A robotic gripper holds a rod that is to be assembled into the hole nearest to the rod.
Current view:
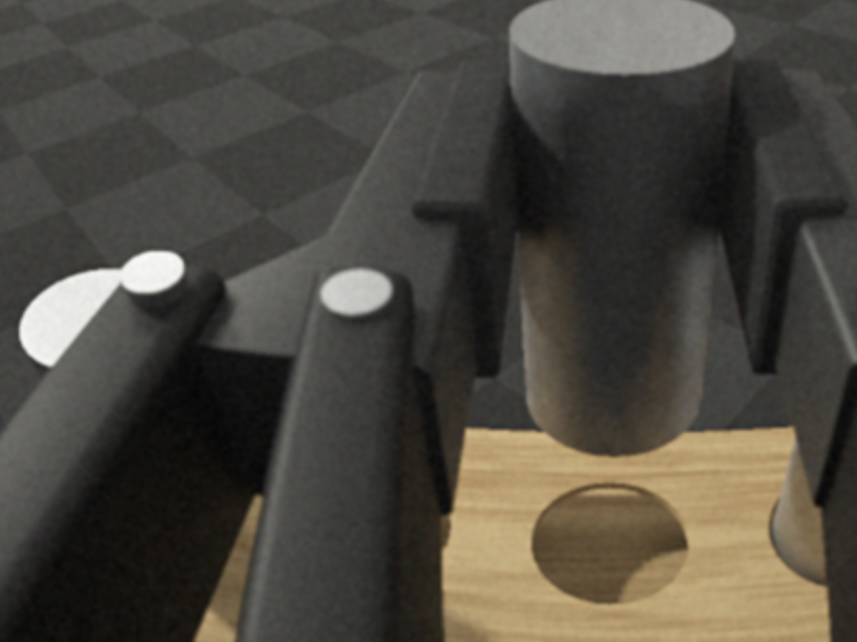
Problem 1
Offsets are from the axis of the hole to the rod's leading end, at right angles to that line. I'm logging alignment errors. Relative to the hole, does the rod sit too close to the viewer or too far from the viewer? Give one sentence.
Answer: It sits too far from the viewer.
